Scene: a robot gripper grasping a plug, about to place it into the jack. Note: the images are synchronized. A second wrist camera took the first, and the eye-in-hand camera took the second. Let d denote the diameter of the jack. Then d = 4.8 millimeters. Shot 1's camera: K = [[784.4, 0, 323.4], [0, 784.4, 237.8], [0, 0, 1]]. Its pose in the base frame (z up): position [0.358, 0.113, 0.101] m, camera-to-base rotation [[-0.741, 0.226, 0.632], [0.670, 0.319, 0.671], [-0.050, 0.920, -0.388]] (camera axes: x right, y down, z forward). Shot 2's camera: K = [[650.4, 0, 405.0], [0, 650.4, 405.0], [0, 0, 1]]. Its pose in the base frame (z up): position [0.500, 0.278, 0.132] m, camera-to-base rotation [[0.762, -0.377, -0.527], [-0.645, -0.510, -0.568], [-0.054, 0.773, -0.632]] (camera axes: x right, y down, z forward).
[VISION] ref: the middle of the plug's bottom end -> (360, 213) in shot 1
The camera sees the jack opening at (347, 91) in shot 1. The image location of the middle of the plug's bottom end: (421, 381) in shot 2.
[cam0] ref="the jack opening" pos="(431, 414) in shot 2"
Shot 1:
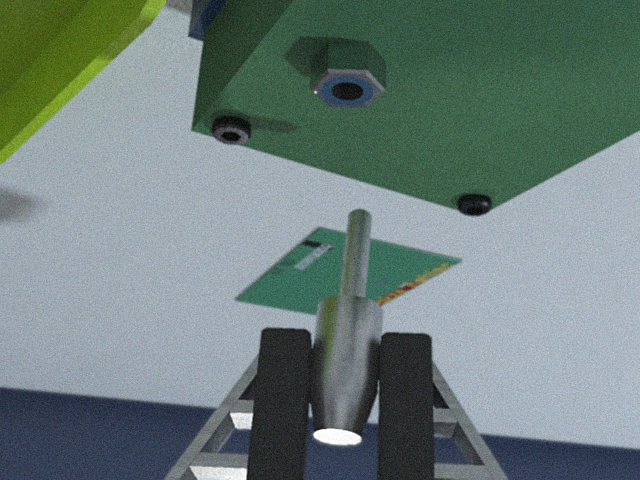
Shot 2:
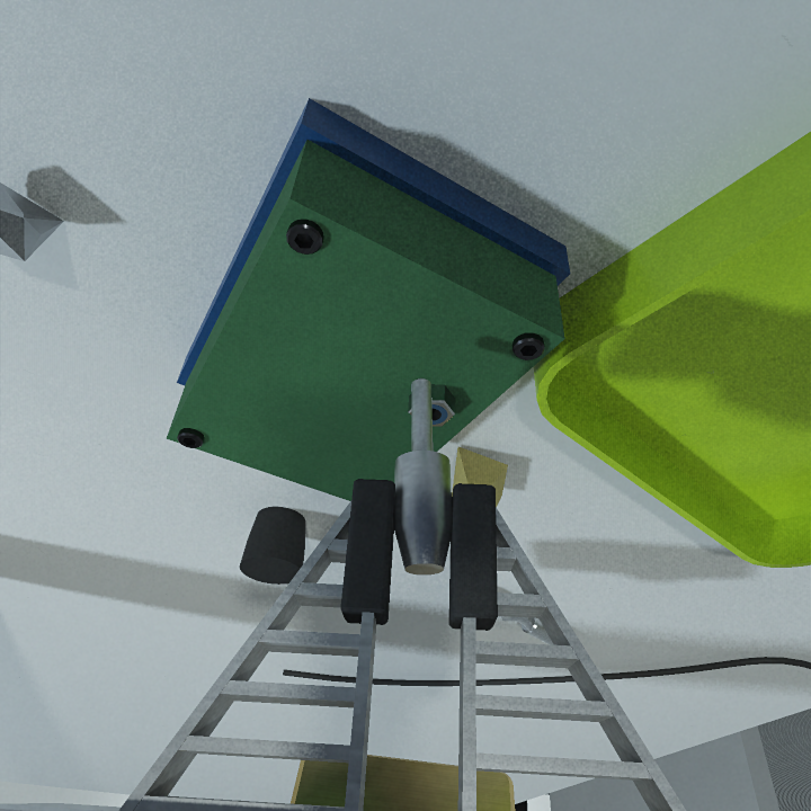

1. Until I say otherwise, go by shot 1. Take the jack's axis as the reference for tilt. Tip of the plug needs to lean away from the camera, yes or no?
No

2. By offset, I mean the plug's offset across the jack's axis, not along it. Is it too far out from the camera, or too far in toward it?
Too far out from the camera, 22.0 mm.

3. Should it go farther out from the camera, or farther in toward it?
Farther in toward the camera, 22.0 mm.

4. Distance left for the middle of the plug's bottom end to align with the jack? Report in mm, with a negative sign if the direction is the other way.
2.8

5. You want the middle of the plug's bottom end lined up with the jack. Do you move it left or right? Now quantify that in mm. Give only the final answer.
left, 2.8 mm

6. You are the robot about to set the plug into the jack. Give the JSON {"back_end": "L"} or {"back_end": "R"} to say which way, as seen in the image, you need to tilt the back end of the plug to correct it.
{"back_end": "R"}
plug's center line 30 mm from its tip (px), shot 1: (343, 383)
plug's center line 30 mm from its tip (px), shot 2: (423, 524)
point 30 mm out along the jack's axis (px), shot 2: (427, 528)
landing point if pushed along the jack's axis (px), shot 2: (423, 348)
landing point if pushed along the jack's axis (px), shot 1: (362, 163)
